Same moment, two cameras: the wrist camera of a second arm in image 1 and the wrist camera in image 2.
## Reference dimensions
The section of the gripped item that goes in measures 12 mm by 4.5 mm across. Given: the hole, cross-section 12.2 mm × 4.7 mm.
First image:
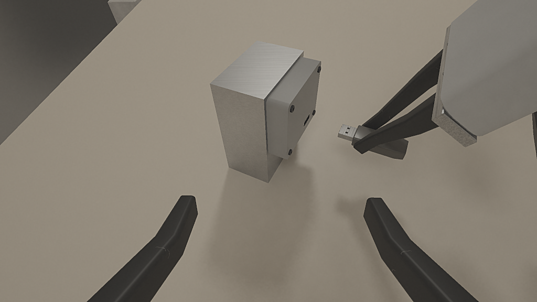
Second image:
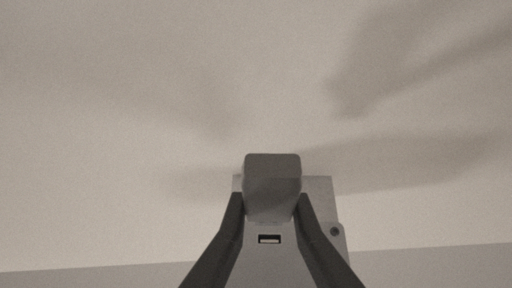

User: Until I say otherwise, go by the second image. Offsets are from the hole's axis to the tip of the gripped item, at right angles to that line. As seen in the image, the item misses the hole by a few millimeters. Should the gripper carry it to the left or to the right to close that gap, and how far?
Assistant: To the right, 1.5 mm

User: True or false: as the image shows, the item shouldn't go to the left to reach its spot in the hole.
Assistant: True

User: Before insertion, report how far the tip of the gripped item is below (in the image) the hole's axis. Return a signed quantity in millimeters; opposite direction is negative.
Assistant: -1.4

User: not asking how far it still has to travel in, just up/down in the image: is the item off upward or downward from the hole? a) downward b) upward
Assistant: b

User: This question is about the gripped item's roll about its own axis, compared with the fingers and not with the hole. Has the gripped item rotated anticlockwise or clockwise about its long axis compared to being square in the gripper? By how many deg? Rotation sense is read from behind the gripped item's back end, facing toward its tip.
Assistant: 0°

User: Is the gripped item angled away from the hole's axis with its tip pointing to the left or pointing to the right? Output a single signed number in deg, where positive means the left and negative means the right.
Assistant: 0
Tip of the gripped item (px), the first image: [340, 130]
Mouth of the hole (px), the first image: [306, 120]
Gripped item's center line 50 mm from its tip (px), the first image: [405, 150]
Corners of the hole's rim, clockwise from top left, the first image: [309, 113], [309, 118], [303, 126], [304, 122]
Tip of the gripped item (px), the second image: [267, 220]
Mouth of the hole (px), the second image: [269, 238]
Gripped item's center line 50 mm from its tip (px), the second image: [272, 165]
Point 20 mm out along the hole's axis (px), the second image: [270, 229]
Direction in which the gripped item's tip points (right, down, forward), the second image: [0.01, 0.54, 0.84]
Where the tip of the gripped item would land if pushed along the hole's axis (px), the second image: [266, 236]
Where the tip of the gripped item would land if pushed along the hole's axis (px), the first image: [307, 120]

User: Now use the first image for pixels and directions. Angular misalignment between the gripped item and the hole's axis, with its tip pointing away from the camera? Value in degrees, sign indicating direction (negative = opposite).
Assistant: 0
